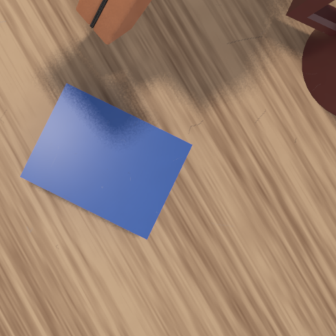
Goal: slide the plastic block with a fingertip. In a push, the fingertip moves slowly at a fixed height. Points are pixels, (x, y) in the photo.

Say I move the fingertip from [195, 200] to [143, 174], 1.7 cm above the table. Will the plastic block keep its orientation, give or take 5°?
Yes.
